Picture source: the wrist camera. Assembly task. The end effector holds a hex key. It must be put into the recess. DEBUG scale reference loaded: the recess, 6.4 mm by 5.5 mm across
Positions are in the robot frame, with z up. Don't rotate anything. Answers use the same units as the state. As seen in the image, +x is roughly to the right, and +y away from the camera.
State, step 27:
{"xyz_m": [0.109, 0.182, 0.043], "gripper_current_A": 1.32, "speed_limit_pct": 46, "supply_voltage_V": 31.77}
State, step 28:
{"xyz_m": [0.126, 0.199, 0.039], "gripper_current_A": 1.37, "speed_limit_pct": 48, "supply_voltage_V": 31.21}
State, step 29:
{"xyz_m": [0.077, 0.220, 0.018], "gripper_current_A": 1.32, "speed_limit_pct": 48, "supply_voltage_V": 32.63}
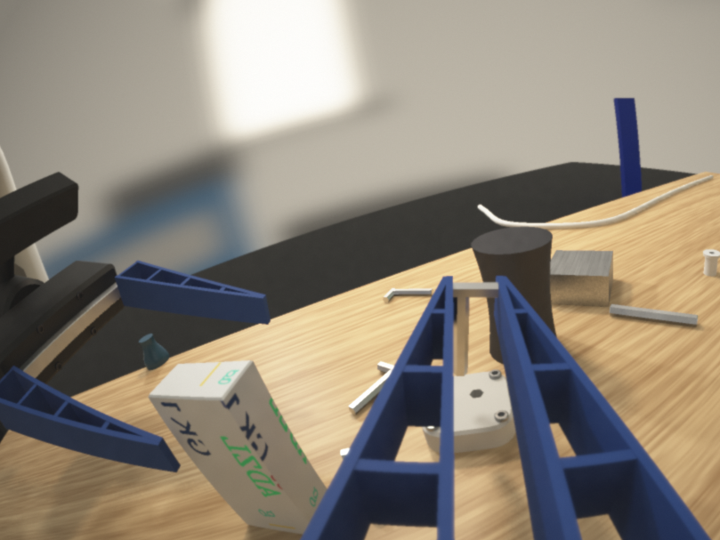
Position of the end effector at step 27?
[0.109, 0.182, 0.043]
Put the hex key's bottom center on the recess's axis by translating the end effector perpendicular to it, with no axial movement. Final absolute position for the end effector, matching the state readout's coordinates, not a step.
[0.081, 0.230, 0.018]
